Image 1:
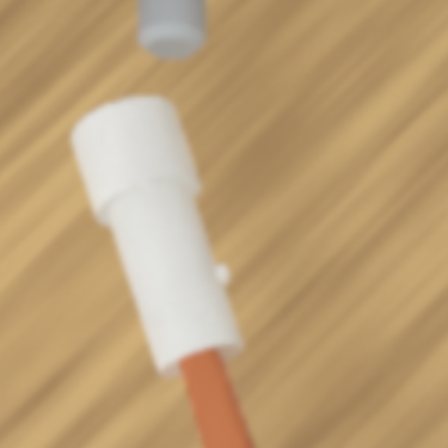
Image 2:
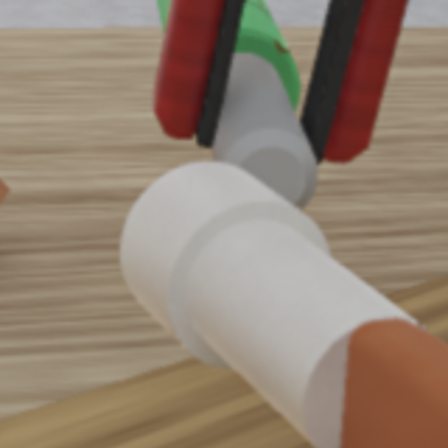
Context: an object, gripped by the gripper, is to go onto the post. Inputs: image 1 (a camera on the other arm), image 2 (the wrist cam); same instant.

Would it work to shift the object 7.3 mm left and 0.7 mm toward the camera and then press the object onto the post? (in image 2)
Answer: No. That move goes the wrong way. Swing the object's back end 17° left and 6° toward the camera, pivoting on its leading end. Move the object 7.3 mm right and 0.7 mm toward the camera. Then push it straight on.
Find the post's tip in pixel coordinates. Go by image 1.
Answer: [171, 48]
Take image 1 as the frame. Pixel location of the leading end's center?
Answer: [122, 123]
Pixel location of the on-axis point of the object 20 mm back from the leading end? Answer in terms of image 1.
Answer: [169, 264]
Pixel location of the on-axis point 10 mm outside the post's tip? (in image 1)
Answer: [171, 122]
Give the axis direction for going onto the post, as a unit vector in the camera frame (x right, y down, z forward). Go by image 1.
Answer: [-0.01, -0.98, 0.17]
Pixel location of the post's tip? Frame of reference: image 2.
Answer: [270, 181]
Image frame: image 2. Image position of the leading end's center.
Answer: [198, 242]
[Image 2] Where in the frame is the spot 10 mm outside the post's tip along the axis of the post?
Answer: [282, 215]
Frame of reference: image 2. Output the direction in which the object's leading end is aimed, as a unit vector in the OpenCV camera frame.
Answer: [-0.33, -0.41, 0.85]
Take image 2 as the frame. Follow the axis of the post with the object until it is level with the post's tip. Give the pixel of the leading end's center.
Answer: [191, 211]
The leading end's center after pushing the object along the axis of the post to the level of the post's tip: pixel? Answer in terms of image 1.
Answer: [123, 61]
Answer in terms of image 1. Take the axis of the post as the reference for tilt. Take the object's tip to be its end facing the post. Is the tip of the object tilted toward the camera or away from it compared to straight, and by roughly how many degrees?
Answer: Away from the camera, 3°
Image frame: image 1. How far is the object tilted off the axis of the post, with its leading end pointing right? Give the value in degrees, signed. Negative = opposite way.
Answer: -18
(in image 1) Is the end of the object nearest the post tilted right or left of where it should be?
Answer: left
